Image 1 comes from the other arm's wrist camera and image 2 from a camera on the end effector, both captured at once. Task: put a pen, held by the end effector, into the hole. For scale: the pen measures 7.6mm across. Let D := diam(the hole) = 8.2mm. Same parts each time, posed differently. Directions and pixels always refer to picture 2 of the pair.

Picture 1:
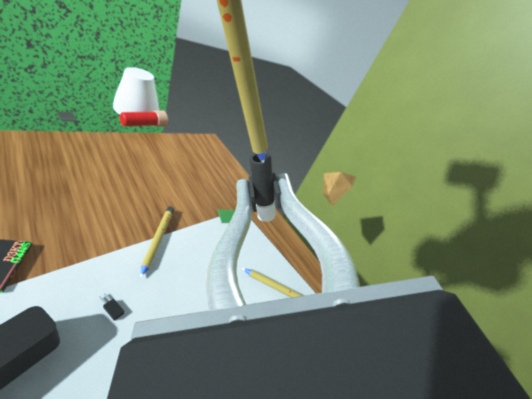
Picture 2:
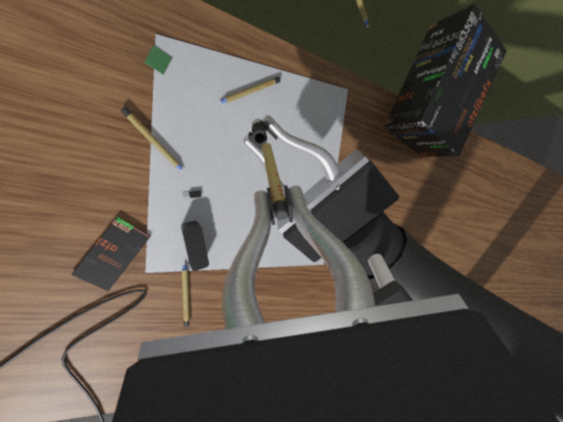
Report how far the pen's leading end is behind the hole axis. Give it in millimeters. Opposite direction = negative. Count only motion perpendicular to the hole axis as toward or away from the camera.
+3.4
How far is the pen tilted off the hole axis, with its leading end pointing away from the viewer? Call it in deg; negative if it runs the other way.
-9.9
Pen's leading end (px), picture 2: [265, 141]
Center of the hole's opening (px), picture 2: [259, 138]
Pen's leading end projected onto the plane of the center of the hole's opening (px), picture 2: [265, 141]

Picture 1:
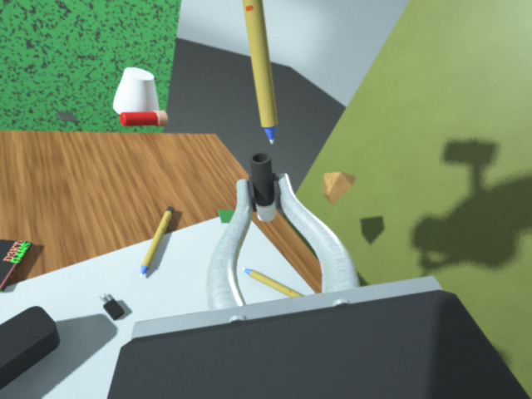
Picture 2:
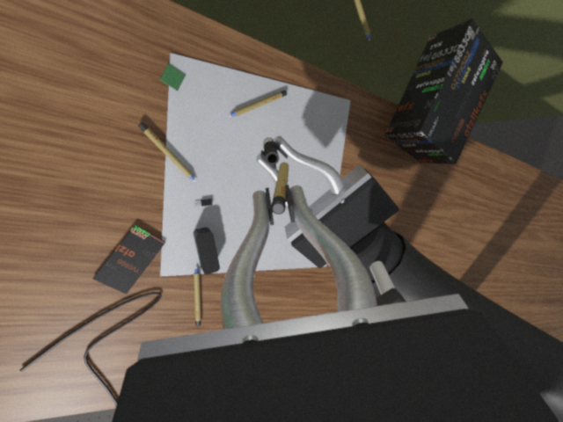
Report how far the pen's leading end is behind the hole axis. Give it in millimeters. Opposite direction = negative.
+2.7
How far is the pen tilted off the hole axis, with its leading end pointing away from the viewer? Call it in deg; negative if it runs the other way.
+7.9
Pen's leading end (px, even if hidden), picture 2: [284, 163]
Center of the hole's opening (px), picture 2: [272, 158]
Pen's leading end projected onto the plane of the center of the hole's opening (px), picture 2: [283, 158]

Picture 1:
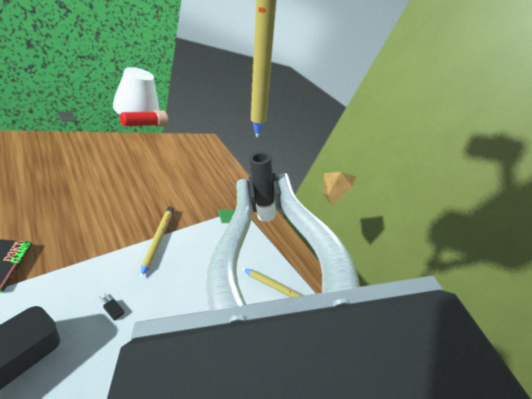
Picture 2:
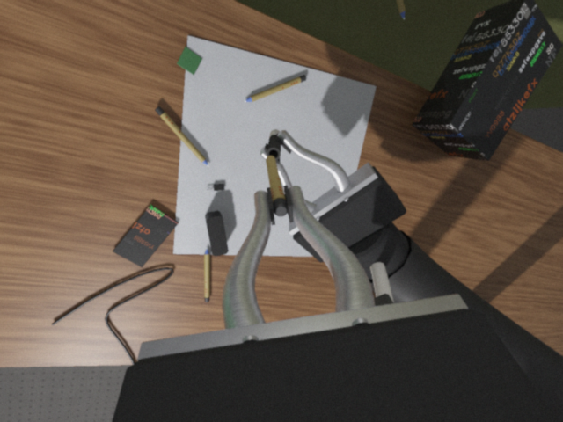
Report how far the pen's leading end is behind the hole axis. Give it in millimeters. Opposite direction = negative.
-2.3
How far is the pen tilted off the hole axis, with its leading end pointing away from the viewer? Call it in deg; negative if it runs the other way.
+6.7
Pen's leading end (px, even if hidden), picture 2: [269, 156]
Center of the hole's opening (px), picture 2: [273, 154]
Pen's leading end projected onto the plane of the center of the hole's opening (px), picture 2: [270, 151]

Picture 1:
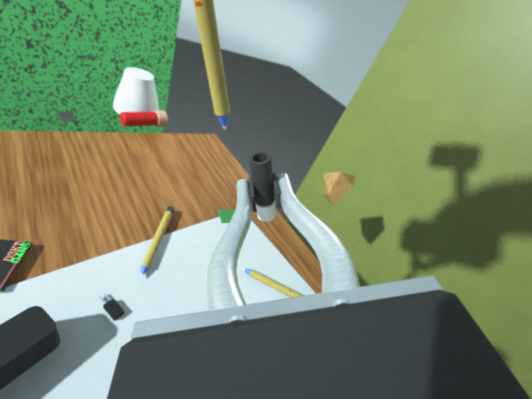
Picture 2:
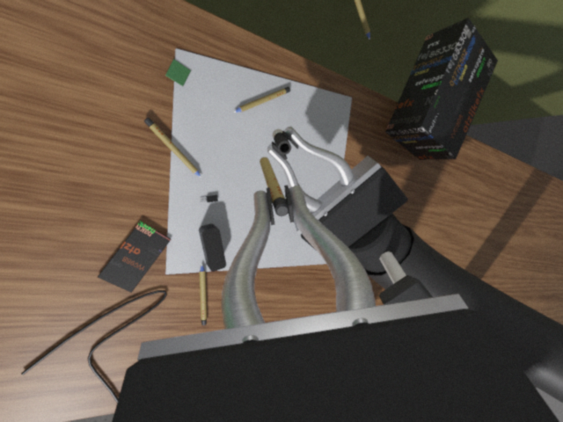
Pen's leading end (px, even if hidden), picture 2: [263, 157]
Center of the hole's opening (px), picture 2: [284, 148]
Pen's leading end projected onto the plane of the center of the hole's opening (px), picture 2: [261, 152]

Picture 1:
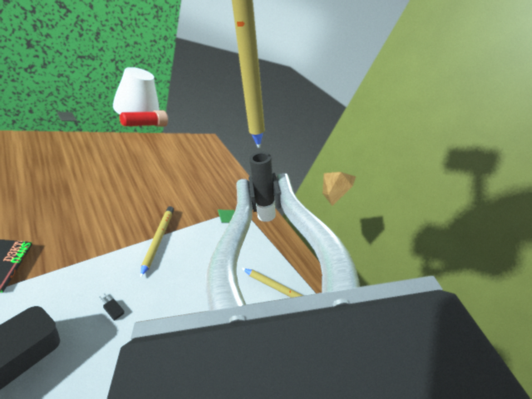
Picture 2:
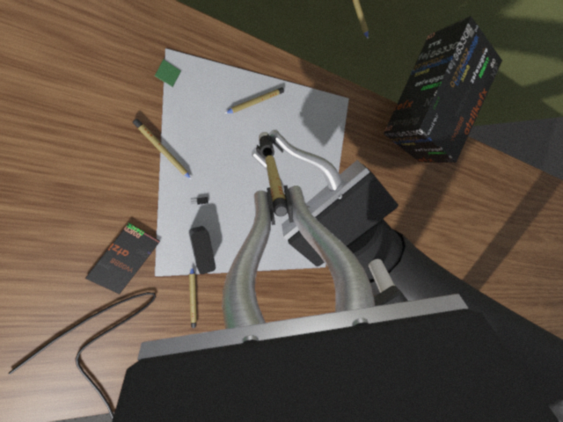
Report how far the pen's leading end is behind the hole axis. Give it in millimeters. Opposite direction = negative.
+1.3
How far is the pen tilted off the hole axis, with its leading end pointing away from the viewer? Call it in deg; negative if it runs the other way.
-0.1
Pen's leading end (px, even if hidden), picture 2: [269, 156]
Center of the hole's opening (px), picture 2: [267, 152]
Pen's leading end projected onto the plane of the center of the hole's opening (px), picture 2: [268, 153]
